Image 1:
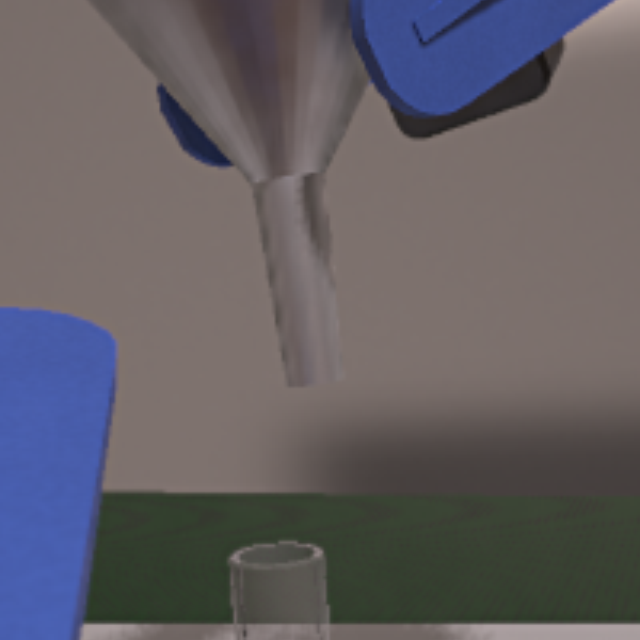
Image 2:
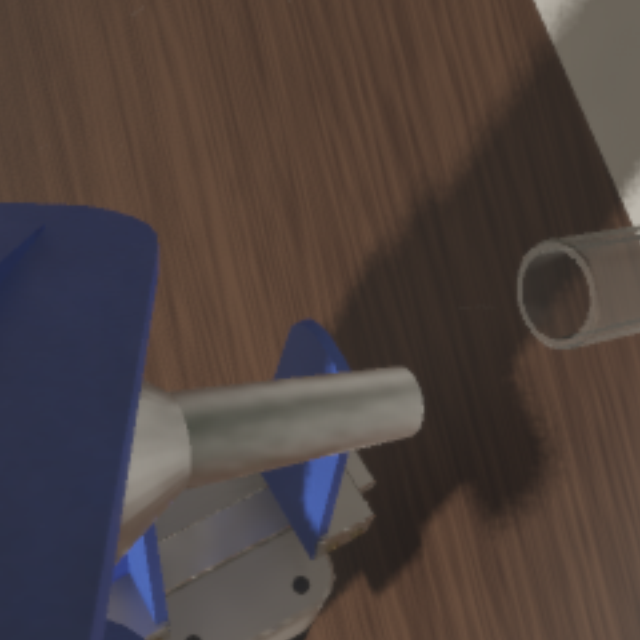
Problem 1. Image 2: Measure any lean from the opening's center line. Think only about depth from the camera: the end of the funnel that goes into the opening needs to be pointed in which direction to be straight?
Away from the camera

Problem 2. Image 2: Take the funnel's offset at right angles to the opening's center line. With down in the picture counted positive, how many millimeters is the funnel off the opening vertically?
9.4 mm

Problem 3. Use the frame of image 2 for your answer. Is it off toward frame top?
No

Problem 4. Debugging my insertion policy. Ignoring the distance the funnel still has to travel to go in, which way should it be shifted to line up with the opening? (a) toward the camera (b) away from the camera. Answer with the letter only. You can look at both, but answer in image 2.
a

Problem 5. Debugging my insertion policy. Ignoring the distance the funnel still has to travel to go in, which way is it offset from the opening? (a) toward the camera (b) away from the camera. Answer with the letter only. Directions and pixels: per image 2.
b

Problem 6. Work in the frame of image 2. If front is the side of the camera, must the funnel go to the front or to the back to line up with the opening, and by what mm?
To the front, 1.3 mm.

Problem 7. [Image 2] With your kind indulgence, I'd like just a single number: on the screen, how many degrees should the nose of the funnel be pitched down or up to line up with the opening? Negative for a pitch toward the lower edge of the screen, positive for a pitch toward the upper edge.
+3°

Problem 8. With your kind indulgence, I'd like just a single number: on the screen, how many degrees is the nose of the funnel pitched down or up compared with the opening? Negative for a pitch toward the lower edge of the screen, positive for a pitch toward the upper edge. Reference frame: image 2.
-3°
